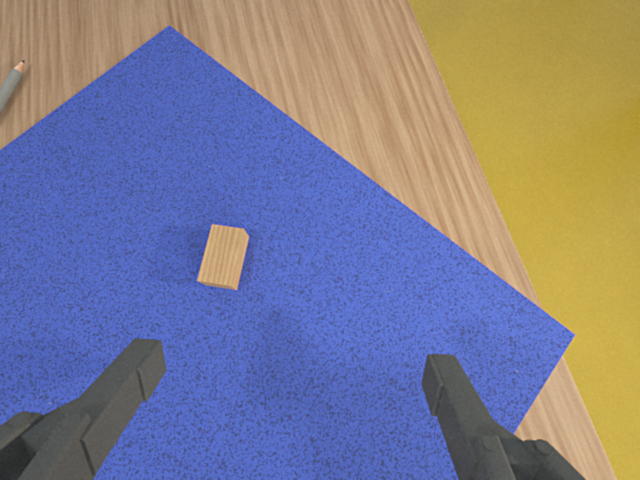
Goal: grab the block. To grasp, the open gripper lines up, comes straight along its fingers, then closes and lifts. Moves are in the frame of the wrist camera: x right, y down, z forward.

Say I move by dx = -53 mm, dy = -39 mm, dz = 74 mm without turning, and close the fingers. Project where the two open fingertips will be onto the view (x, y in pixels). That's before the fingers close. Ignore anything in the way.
(137, 253) and (304, 261)

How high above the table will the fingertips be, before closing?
20 mm

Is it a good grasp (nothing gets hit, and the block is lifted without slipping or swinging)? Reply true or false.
true

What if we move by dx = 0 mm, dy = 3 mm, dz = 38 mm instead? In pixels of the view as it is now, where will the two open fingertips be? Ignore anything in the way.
(198, 334) and (400, 345)

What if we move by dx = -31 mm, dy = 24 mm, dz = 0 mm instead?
(89, 413) and (348, 427)

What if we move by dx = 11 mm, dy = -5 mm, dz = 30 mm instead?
(215, 324) and (427, 335)
